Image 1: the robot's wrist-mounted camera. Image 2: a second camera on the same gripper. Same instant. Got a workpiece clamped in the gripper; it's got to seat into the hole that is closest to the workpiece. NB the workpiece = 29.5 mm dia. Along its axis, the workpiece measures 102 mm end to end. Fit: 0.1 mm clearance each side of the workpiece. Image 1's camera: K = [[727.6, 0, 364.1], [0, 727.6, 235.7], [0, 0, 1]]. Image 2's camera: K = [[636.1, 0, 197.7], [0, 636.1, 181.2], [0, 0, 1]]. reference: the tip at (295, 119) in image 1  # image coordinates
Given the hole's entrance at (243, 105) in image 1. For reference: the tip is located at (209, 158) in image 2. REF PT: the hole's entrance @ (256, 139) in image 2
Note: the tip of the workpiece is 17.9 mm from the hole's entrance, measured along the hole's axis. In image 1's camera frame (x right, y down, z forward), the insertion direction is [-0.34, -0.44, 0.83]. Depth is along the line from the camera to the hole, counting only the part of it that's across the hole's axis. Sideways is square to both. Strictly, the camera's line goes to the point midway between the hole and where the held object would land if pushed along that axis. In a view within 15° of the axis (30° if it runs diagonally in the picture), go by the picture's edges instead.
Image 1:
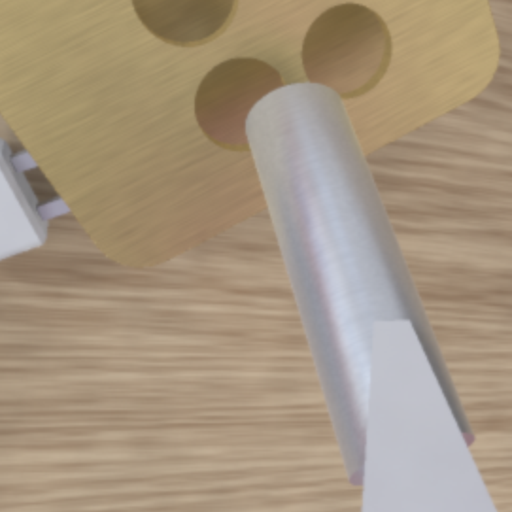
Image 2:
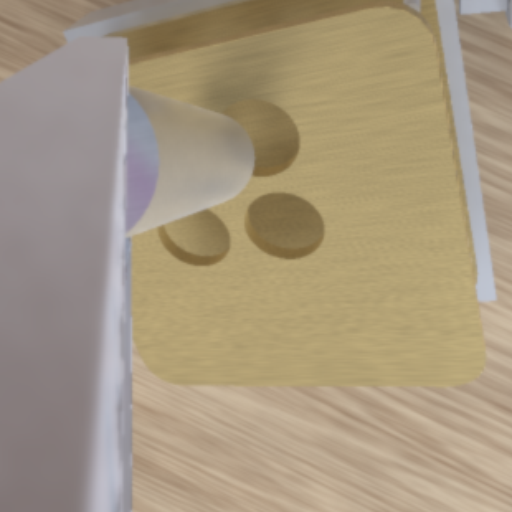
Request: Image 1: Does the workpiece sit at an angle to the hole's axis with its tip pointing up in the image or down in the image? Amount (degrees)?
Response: 29° up
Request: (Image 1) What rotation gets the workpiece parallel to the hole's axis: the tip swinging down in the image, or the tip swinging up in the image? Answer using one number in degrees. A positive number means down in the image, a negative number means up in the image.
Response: 29
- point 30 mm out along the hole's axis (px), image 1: (265, 138)
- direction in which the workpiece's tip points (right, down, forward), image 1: [-0.30, -0.82, 0.49]
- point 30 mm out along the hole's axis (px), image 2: (234, 185)
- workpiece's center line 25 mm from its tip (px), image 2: (189, 159)
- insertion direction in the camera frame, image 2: [0.29, -0.52, 0.81]
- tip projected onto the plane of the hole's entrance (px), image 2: (223, 133)
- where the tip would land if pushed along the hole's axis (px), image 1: (280, 102)
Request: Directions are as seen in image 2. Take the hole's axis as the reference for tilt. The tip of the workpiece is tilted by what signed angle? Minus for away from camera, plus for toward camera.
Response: -28°
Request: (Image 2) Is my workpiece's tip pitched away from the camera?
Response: Yes.
